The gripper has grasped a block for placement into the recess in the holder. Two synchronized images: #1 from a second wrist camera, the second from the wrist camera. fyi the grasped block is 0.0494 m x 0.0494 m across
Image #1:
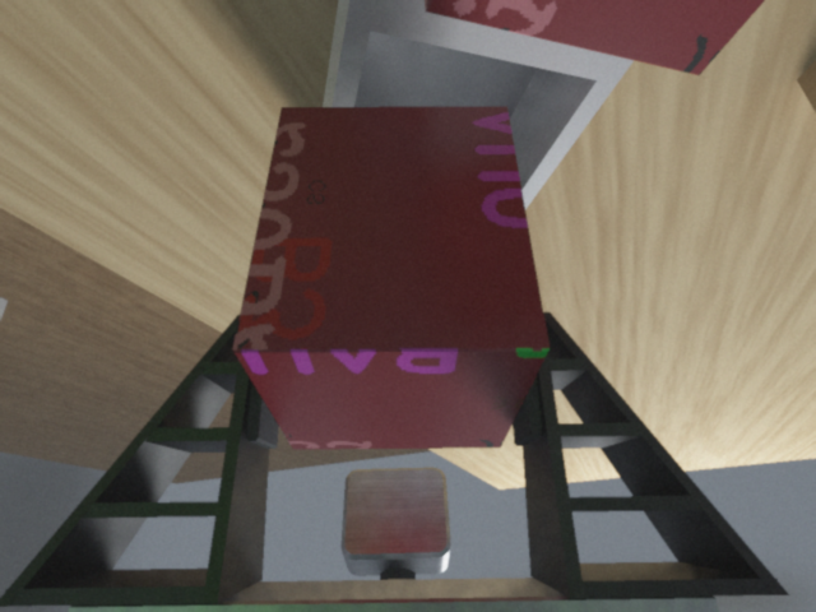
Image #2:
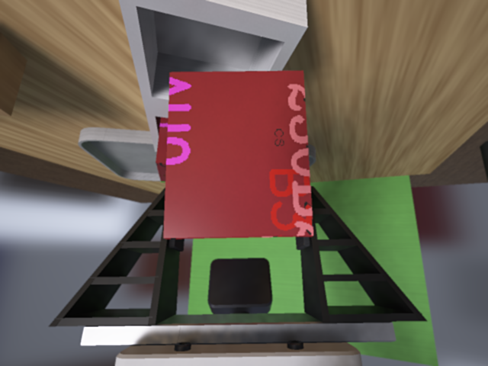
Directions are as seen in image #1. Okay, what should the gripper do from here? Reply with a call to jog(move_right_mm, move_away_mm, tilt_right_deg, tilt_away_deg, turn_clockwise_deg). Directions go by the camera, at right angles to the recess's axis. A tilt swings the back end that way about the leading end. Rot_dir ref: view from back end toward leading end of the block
jog(15.2, 1.9, 2, 5, 15)
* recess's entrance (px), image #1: [450, 145]
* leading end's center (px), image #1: [396, 188]
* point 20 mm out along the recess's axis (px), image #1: [456, 203]
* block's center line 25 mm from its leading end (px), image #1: [395, 265]
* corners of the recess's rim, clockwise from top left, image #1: [370, 31], [597, 80], [502, 219], [334, 196]
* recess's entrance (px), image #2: [207, 74]
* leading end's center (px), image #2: [238, 103]
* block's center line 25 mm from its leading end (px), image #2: [239, 154]
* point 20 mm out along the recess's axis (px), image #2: [204, 111]
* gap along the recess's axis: 15.1 mm
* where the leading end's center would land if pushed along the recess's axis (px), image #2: [239, 75]
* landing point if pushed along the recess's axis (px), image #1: [394, 145]
